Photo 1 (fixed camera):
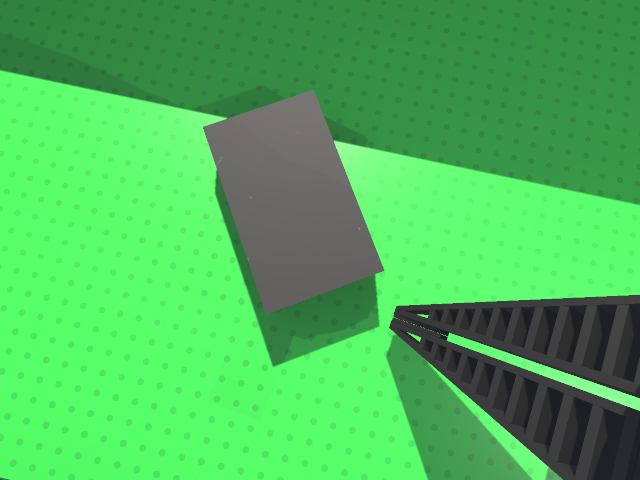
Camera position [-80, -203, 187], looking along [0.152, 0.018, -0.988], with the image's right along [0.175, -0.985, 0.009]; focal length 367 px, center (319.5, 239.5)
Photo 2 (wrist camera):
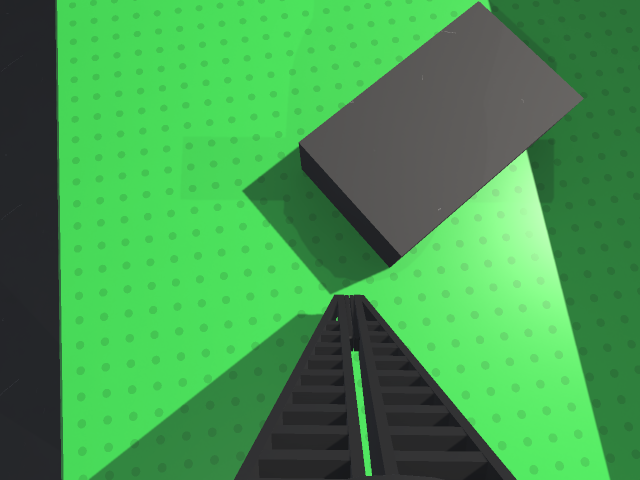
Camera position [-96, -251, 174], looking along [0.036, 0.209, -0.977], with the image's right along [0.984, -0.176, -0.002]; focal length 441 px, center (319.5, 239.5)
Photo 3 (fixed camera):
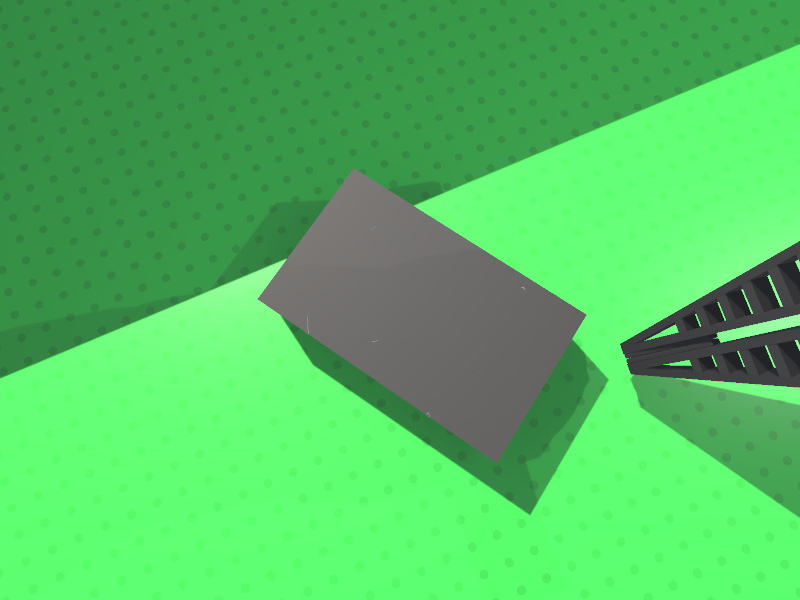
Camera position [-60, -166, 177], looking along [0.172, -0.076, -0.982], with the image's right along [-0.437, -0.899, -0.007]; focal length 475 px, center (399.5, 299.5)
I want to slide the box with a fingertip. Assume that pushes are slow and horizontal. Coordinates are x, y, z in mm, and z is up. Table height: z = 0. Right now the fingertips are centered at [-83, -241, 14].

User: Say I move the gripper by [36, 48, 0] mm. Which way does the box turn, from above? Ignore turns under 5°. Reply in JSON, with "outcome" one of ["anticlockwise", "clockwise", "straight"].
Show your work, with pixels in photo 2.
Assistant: The push goes from [348, 301] to [417, 161].
In photo 2, it goes mostly up.
The center of mass is at [433, 136].
The push's line passes through the center of mass.
Pushing up, through the center of mass, slides it with almost no turn.
Answer: {"outcome": "straight"}

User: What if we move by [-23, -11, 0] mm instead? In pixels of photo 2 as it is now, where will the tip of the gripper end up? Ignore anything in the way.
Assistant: [291, 341]

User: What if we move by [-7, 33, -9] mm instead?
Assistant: [315, 223]

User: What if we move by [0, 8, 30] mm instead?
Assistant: [349, 267]
